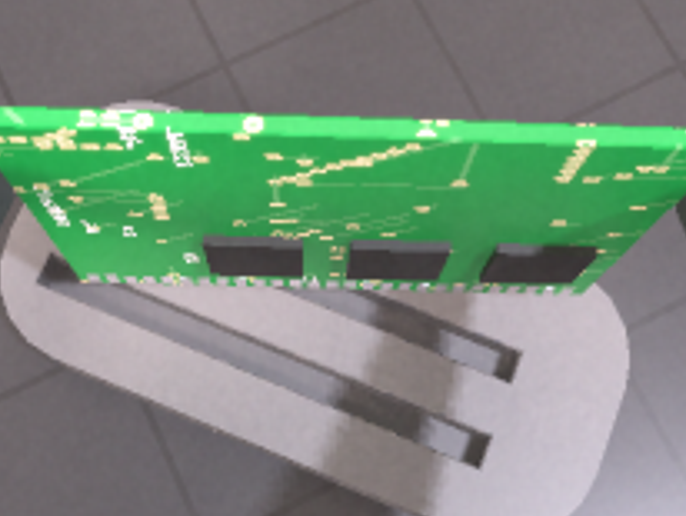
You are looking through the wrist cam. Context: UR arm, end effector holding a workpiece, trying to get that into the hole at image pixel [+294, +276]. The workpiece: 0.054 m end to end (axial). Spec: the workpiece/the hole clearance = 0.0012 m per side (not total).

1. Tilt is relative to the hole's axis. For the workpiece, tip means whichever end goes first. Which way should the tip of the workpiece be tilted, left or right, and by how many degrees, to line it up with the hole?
Right, 2 degrees
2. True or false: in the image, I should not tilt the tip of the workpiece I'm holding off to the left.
True
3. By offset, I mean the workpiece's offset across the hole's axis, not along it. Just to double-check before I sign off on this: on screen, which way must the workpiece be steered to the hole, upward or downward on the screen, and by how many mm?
Upward, 3.6 mm
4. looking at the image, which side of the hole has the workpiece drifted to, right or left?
right
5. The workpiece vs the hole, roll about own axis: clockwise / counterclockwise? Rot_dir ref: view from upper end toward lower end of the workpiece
Counterclockwise
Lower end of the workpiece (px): [333, 281]
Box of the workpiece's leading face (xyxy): [89, 267, 574, 295]
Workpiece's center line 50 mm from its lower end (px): [351, 143]
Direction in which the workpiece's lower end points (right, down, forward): [-0.05, 0.34, 0.94]
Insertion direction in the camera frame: [-0.02, 0.34, 0.94]
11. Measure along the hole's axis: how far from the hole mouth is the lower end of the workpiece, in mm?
Hard to tell when looking along the axis: roughly 10 to 28 mm. A look from the side would help.
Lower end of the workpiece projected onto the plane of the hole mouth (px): [334, 305]
